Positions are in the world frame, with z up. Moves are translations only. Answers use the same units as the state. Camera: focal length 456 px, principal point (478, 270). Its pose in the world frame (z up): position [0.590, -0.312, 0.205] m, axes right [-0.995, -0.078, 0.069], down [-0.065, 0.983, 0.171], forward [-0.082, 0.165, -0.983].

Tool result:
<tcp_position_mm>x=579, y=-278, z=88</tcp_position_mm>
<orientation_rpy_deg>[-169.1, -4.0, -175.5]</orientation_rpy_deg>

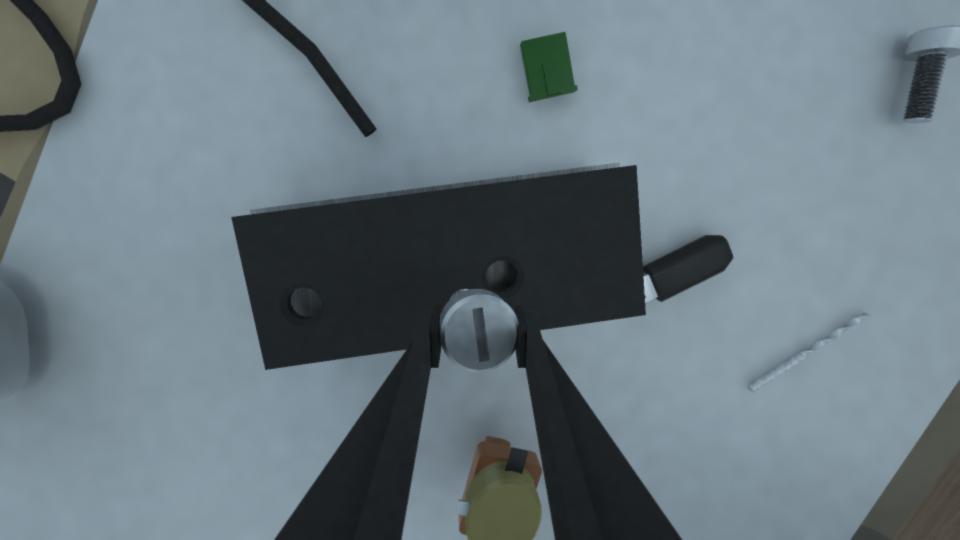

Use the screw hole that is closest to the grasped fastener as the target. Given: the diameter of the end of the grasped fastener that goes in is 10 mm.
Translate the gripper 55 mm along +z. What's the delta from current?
x=0, y=0, z=55
